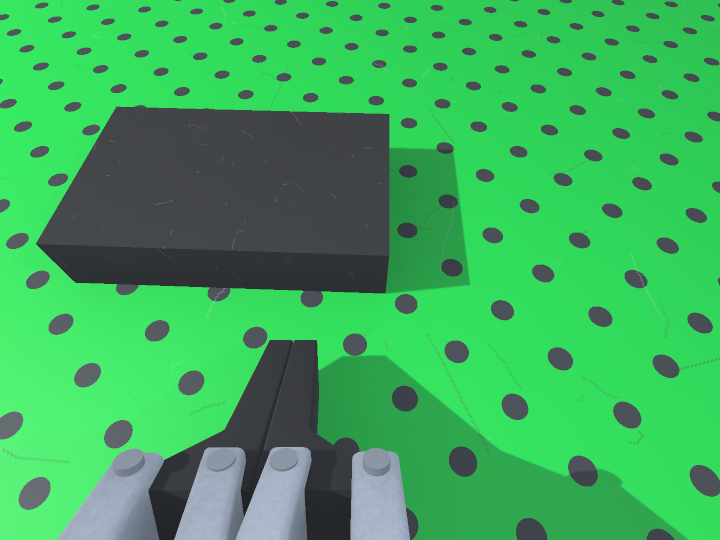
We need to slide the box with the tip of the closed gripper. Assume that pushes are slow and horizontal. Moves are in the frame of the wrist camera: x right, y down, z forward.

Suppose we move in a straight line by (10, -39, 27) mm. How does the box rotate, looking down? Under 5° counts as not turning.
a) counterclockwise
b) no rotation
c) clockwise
a
